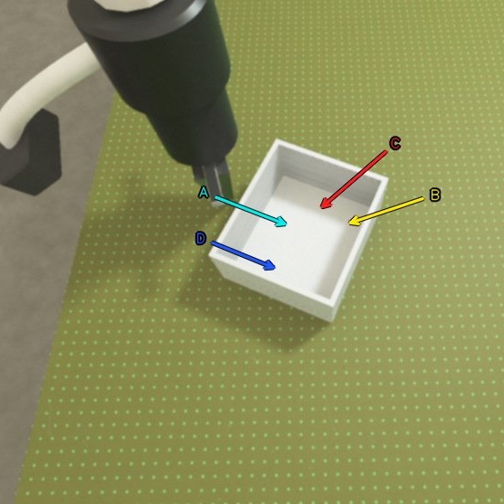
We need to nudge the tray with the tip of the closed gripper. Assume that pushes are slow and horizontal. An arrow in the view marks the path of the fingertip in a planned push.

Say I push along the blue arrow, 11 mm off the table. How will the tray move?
It slides, and turns counterclockwise by about 30° (seen from above).
